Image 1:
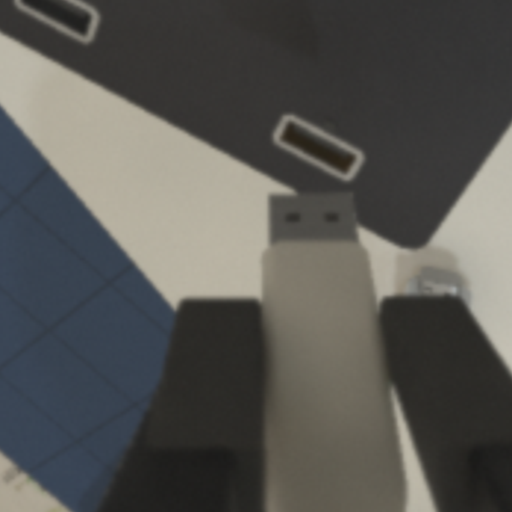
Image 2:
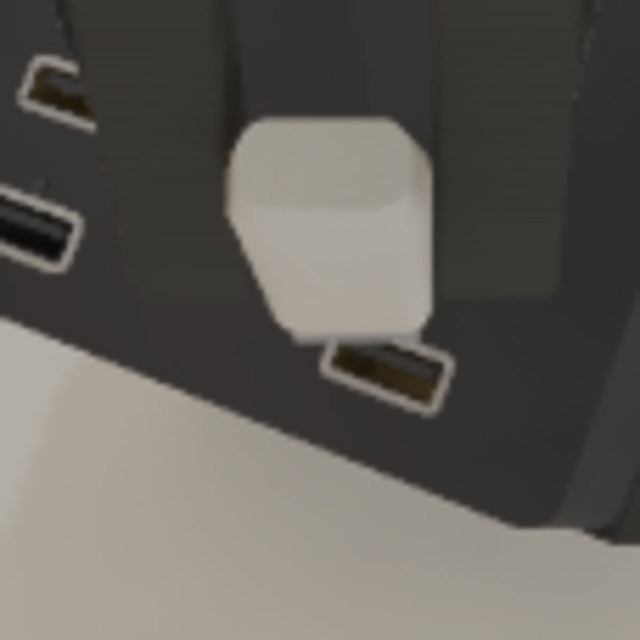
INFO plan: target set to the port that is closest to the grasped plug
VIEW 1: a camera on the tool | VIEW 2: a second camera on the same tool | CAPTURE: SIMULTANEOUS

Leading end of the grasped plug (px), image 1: x=309, y=205
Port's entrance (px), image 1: x=317, y=147
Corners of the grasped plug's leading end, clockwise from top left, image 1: x=267, y=192, x=352, y=191, x=351, y=217, x=267, y=218
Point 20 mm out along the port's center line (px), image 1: x=279, y=232
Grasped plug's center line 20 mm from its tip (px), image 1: x=318, y=305
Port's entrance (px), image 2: x=386, y=365
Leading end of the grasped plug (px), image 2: x=358, y=319
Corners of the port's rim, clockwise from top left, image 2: x=344, y=325, x=446, y=363, x=430, y=407, x=328, y=367
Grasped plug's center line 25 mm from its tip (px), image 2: x=344, y=259
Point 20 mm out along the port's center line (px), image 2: x=310, y=346
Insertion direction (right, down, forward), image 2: [0.33, 0.18, 0.93]
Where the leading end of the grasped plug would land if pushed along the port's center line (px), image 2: x=416, y=337
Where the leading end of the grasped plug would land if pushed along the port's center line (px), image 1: x=338, y=137
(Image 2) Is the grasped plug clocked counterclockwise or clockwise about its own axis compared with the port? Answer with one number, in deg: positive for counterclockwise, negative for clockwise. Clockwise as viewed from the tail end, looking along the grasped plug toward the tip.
+22
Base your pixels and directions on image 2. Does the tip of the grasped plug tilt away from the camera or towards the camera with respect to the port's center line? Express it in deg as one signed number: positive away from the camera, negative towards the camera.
+17
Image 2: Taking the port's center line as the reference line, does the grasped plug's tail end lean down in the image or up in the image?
Up
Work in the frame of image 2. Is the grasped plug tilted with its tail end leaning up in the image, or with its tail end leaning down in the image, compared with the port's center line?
Up
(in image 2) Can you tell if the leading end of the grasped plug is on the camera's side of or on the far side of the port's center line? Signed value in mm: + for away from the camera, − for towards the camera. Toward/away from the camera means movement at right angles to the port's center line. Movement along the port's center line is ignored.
-2.4
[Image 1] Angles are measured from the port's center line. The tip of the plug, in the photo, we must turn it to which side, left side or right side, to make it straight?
right
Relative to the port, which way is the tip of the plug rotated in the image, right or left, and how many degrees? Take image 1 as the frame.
Left, 17 degrees
